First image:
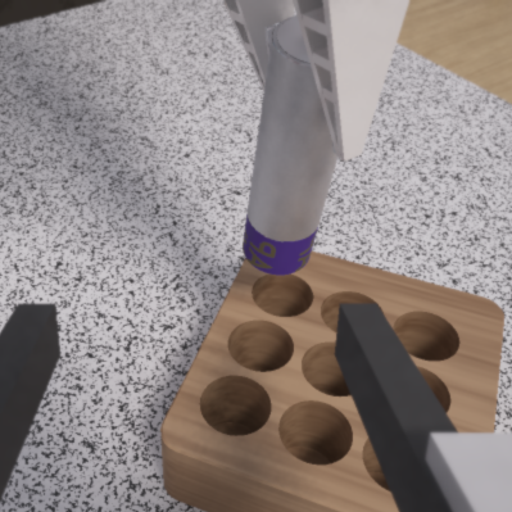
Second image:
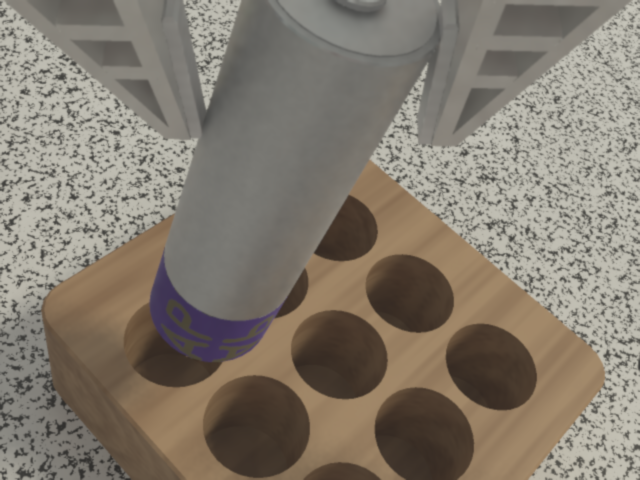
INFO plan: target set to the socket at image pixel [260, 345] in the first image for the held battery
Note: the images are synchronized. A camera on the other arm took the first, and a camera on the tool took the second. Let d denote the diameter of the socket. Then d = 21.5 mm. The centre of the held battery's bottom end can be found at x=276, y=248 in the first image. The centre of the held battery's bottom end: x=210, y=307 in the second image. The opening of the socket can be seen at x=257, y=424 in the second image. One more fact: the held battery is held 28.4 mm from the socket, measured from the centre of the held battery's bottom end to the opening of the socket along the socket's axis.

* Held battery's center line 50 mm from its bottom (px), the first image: x=304, y=114
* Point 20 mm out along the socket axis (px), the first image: x=266, y=303
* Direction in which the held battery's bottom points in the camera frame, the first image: [-0.03, 0.57, 0.82]
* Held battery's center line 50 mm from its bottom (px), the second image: x=295, y=117
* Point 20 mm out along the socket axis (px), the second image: x=272, y=380
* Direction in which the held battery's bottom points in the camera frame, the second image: [-0.32, 0.54, 0.78]
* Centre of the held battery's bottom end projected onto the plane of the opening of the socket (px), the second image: x=197, y=378
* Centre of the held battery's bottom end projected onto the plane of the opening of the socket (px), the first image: x=267, y=310
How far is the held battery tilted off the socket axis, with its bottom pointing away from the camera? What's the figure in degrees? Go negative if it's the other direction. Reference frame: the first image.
6.9
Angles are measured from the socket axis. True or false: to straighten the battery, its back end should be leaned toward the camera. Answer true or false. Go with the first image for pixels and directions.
false
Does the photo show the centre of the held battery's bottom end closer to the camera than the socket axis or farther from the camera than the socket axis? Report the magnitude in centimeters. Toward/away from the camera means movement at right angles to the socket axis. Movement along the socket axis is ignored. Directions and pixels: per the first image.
Farther, 1.5 cm
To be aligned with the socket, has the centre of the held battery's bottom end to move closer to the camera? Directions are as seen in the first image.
Yes
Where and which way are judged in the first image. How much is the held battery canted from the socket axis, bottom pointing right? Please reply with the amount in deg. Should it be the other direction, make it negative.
-2.4
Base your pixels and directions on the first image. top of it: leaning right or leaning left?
right
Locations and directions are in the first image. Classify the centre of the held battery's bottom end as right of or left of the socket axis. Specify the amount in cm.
Right, 0.1 cm
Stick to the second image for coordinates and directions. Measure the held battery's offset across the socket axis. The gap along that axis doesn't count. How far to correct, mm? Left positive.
-14 mm
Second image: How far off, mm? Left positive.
14 mm
